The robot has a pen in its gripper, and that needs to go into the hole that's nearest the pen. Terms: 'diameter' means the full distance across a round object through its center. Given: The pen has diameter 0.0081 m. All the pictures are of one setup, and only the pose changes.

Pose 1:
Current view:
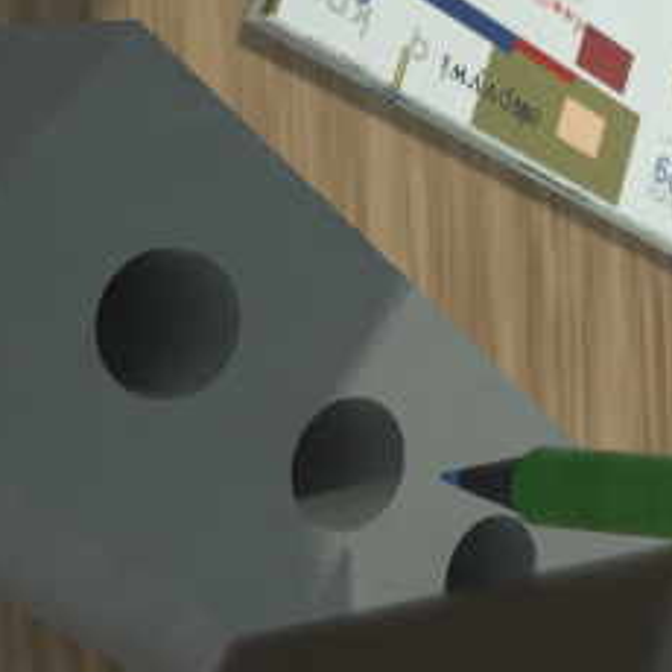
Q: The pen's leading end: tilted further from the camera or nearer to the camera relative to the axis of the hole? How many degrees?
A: Further, 3°

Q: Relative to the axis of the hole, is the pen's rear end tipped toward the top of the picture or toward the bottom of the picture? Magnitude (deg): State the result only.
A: Up, 2°

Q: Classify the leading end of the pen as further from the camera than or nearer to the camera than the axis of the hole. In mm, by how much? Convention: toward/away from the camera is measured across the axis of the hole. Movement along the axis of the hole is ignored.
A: Further, 1.6 mm

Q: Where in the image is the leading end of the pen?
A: [442, 476]

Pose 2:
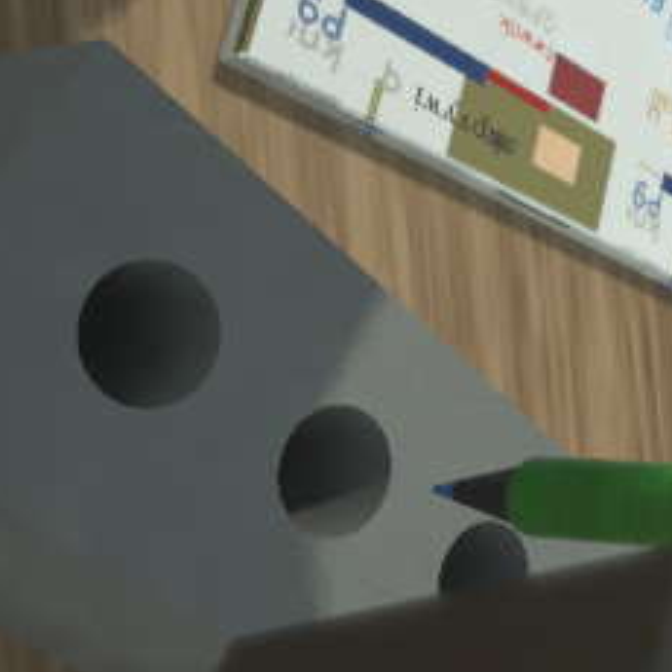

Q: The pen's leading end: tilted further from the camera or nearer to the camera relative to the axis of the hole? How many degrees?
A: Further, 1°

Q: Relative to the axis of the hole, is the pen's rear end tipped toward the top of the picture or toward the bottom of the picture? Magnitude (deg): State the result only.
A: Down, 1°

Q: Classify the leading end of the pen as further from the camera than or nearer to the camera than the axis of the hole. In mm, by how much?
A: Nearer, 0.7 mm

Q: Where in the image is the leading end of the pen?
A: [435, 489]

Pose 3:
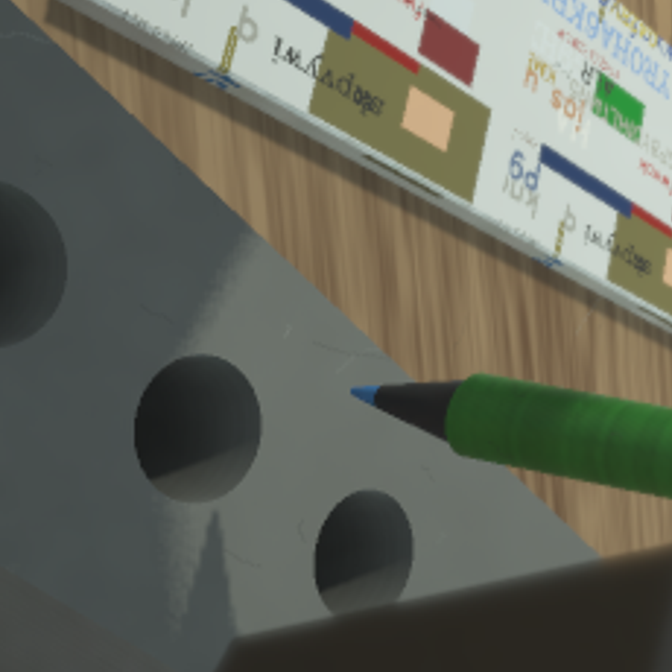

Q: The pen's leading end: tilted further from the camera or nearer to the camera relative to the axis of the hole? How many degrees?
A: Nearer, 3°

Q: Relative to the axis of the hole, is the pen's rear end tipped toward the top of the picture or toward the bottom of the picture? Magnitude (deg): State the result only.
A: Down, 10°

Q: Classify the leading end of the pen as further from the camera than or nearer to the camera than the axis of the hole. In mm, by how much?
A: Further, 3.6 mm

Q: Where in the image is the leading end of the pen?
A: [353, 391]

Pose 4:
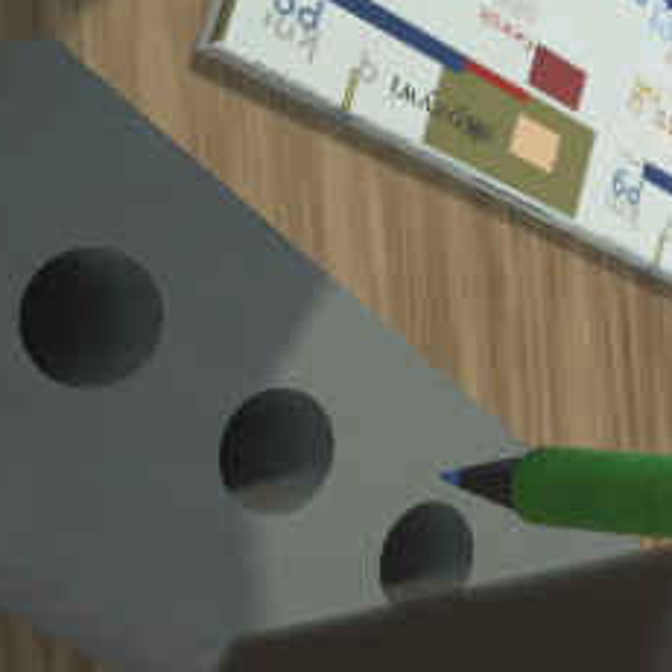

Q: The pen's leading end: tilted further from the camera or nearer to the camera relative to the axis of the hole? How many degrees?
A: 0°

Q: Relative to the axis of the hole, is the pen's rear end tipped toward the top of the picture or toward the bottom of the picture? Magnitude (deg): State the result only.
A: 0°

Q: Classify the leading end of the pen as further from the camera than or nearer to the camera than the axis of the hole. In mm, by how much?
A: Nearer, 1.1 mm

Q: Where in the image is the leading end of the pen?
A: [442, 476]

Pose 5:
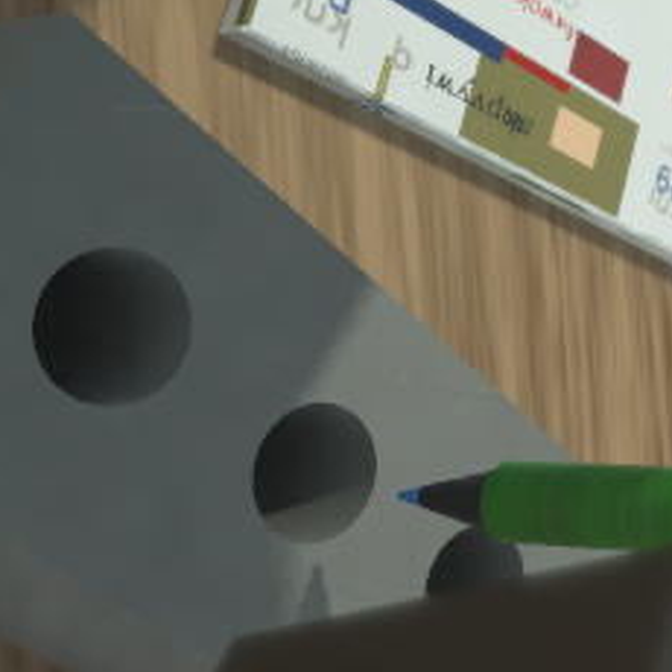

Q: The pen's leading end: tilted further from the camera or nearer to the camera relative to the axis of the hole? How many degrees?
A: Nearer, 4°

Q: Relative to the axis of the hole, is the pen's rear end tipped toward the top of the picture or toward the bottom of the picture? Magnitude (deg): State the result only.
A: Up, 2°

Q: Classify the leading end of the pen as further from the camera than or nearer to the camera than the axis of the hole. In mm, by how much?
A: Further, 1.9 mm

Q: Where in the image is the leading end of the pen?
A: [400, 495]

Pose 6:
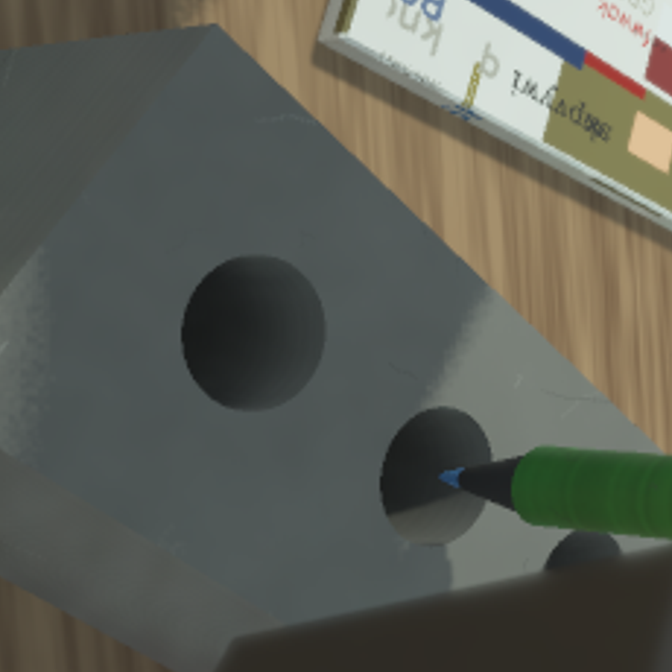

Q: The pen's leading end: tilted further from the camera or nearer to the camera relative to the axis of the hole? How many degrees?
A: 0°

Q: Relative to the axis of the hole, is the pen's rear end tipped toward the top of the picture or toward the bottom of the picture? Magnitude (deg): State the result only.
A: 0°

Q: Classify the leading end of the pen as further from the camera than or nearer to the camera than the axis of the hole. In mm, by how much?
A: 0.0 mm

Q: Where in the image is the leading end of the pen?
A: [442, 476]

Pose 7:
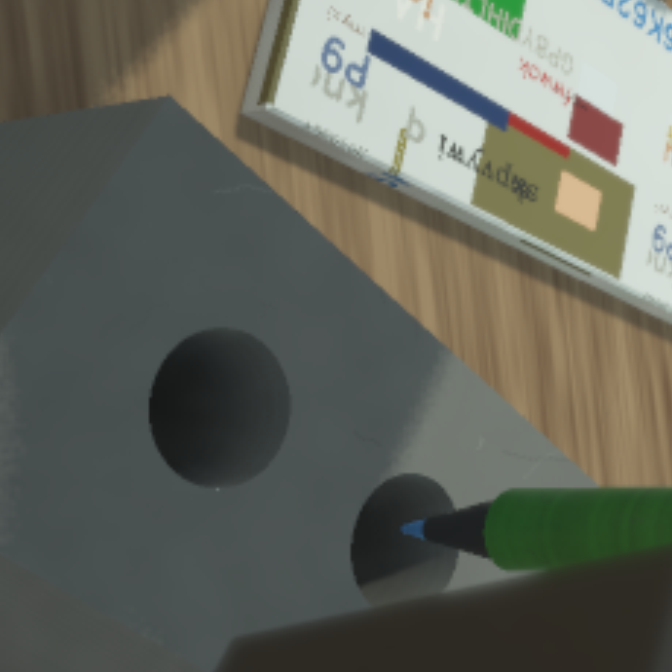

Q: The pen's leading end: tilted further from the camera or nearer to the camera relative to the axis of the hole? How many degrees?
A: 0°

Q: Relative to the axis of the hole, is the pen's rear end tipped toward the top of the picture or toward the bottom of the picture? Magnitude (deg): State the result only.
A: 0°

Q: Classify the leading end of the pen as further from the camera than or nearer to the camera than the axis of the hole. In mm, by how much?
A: Nearer, 2.9 mm

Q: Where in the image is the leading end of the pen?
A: [404, 528]

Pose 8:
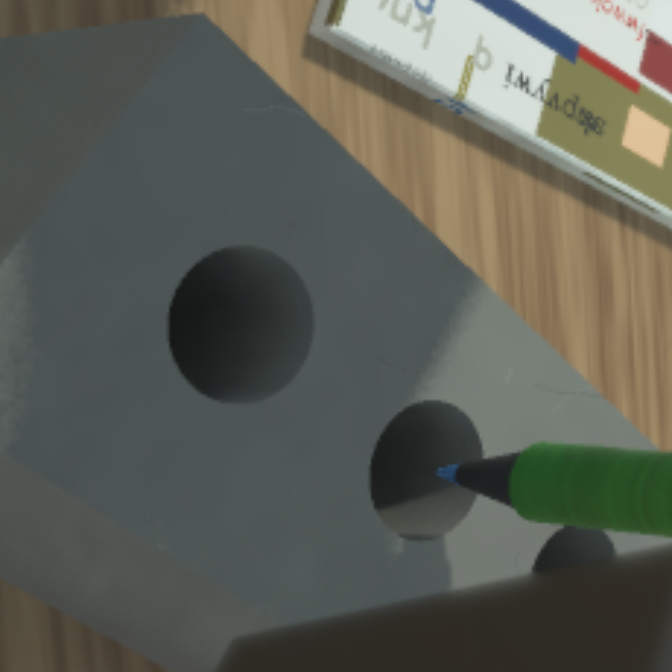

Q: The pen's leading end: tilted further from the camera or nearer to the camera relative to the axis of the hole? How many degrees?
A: 0°

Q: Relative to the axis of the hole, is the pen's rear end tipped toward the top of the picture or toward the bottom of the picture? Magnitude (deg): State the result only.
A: 0°

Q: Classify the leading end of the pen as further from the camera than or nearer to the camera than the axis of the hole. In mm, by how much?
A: Further, 1.0 mm

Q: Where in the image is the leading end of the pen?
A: [439, 472]
